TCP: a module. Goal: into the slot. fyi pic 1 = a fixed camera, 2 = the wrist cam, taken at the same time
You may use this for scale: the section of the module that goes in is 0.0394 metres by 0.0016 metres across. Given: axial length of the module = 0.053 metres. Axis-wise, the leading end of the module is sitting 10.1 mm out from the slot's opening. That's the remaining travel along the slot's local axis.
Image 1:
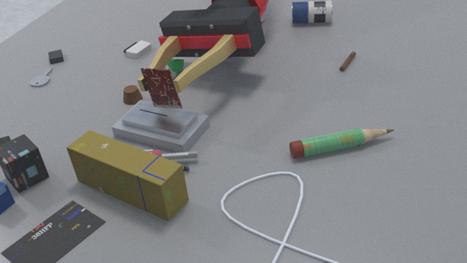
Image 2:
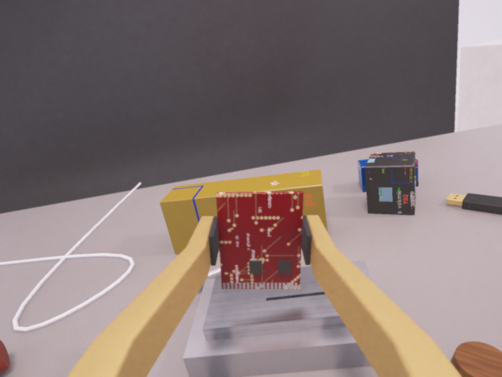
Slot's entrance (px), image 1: [153, 112]
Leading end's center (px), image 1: [168, 107]
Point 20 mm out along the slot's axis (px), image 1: [150, 98]
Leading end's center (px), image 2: [260, 288]
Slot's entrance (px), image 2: [303, 295]
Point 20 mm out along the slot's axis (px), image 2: [298, 262]
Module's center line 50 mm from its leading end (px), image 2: [259, 197]
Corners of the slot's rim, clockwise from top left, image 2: [265, 298], [342, 289], [343, 292], [265, 300]
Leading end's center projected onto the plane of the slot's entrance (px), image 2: [263, 304]
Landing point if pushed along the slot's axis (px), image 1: [169, 114]
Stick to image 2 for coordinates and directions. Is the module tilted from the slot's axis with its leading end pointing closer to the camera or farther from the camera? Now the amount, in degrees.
Farther, 1 deg
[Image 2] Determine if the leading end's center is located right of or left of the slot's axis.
Left
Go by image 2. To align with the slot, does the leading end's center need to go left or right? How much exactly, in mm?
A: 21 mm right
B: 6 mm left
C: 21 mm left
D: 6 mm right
A
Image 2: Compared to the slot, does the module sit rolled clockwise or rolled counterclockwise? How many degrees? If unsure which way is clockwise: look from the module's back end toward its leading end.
Counterclockwise, 2 deg
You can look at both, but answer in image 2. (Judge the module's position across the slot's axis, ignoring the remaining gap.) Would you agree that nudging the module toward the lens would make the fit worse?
Yes
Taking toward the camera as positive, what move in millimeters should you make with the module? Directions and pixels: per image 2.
-2 mm
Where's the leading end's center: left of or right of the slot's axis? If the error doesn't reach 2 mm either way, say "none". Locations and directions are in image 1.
Right
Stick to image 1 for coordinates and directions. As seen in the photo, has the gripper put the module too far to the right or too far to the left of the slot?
It has put it too far to the right.
